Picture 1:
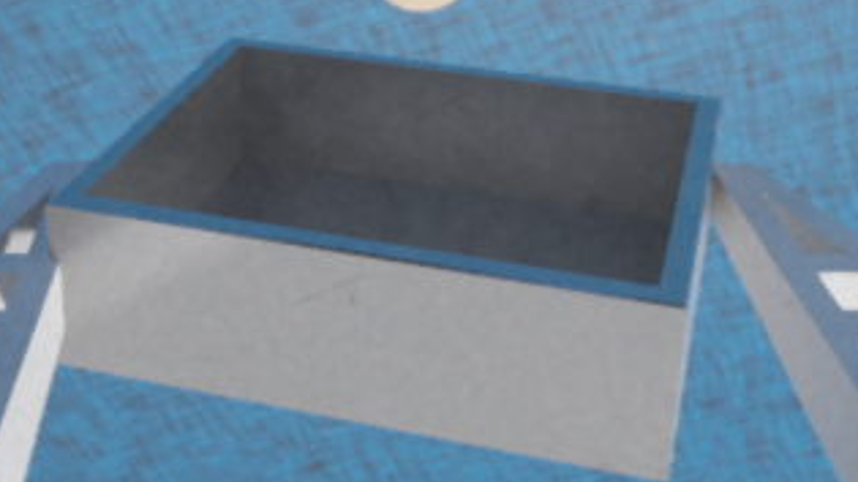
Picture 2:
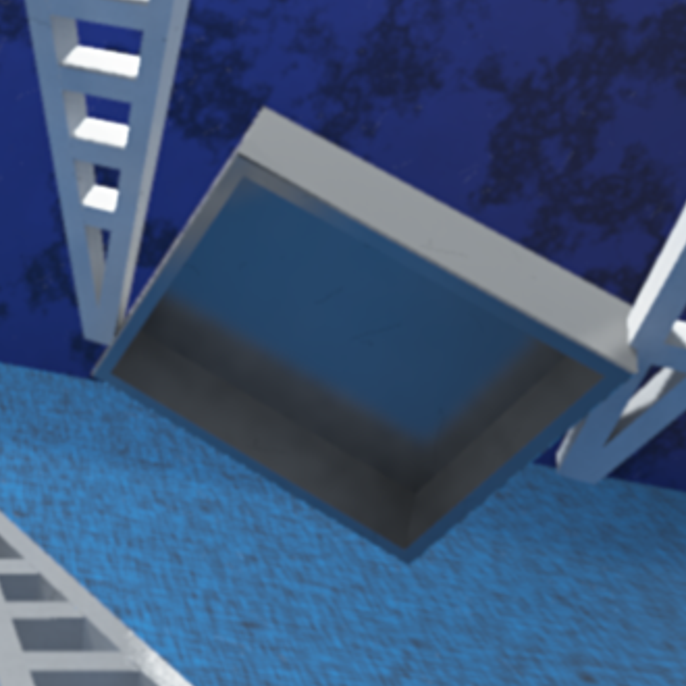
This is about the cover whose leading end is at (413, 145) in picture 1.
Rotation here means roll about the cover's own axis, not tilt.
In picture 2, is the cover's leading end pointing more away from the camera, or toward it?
toward
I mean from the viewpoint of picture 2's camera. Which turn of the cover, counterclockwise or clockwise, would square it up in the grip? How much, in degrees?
18.4 degrees counterclockwise
